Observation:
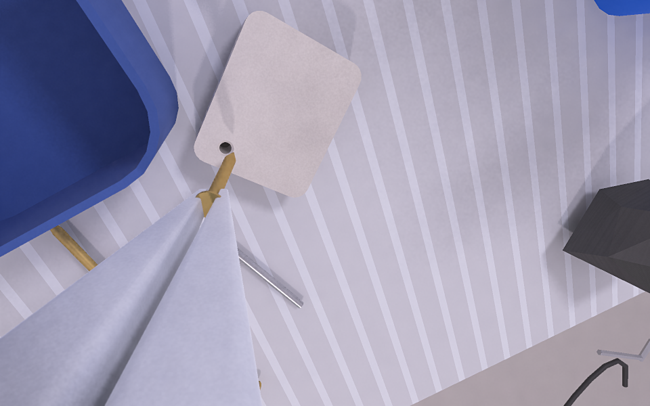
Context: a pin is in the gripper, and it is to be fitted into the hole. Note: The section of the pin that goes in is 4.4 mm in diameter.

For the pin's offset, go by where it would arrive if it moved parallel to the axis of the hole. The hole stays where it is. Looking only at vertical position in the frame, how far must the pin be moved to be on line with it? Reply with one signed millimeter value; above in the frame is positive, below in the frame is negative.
+0.7 mm
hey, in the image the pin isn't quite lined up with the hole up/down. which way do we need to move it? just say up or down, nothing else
up
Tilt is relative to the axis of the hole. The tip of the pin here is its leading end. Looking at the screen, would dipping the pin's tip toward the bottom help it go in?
Yes
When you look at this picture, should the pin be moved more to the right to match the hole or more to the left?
left
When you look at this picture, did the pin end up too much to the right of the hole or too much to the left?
right
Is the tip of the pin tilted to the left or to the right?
The tip is tilted to the right.
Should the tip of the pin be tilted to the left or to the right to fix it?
The tip should be tilted to the left.
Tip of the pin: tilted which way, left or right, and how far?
14° to the right
